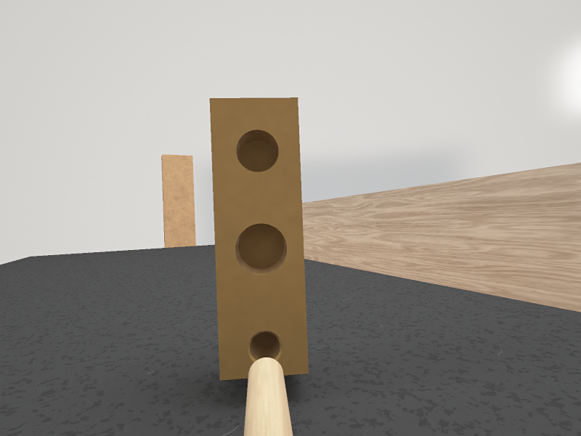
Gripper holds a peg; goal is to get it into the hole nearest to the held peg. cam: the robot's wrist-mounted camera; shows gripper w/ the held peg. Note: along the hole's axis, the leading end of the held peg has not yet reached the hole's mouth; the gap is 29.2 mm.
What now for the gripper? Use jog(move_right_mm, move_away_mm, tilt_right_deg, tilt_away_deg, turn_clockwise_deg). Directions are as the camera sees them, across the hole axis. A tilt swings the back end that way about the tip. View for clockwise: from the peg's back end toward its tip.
jog(0.0, 0.4, 0, 0, 0)

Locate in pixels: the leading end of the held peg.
[265, 375]

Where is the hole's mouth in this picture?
[265, 348]

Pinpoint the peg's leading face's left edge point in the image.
[248, 376]

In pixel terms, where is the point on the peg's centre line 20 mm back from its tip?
[266, 402]

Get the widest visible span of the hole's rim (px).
31

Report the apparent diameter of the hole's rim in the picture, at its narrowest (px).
30

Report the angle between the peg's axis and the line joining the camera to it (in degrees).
24

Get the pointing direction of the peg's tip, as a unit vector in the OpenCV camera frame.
[-0.09, 0.01, 1.00]

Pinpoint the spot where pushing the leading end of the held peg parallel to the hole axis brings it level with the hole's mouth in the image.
[265, 347]
